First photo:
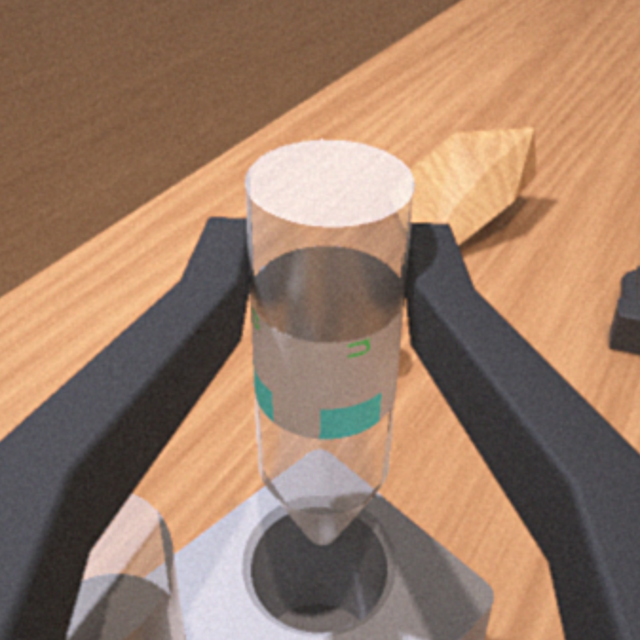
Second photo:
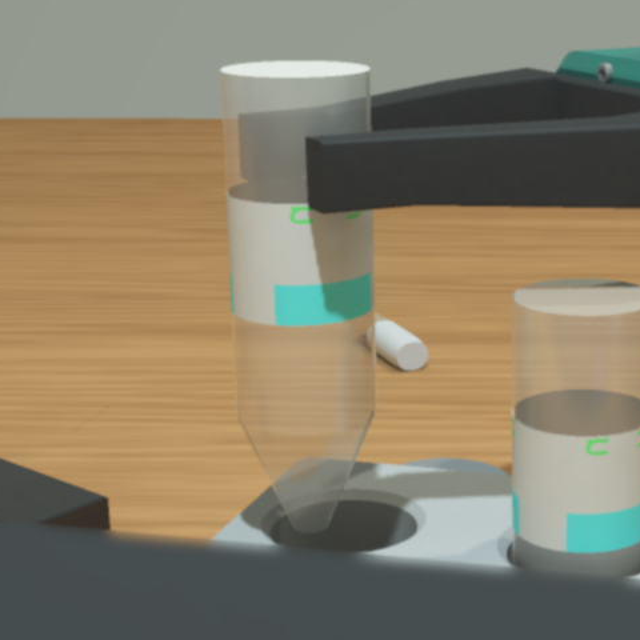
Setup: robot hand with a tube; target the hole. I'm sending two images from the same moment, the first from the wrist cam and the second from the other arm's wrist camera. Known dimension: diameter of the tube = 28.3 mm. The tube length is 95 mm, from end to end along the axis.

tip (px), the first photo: [322, 531]
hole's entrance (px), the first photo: [319, 560]
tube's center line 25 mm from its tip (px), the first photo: [323, 458]
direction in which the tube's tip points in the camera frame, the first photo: [-0.03, 0.84, 0.54]
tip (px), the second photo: [310, 525]
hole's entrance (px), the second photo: [344, 520]
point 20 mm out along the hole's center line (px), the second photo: [341, 430]
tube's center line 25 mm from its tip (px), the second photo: [307, 411]
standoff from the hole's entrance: 0.2 mm
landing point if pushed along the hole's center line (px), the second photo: [310, 526]
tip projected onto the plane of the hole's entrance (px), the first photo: [322, 531]
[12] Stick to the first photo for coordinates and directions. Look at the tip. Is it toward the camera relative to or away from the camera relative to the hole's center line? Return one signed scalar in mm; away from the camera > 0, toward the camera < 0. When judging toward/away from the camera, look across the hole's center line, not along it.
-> 7.3
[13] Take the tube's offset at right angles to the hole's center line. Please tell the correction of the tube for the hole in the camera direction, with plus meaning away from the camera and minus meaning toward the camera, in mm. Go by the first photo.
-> -7.3 mm
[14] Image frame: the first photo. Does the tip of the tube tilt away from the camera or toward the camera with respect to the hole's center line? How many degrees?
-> 0°
